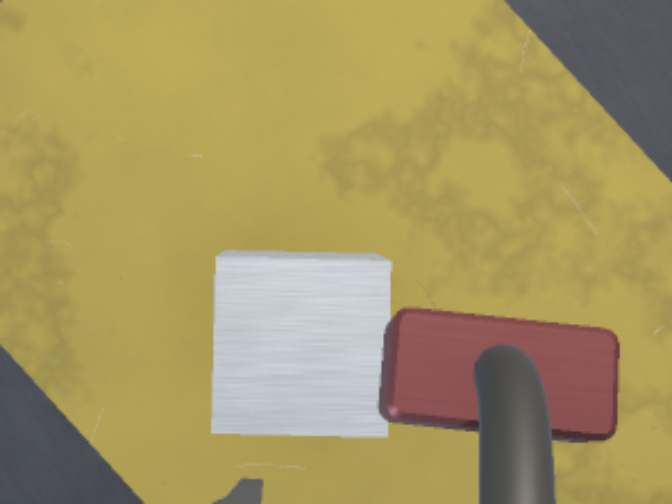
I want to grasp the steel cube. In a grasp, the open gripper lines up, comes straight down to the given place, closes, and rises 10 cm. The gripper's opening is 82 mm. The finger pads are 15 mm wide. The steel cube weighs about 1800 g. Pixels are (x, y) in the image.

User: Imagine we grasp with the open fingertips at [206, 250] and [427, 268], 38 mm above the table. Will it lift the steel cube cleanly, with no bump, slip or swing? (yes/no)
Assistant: no
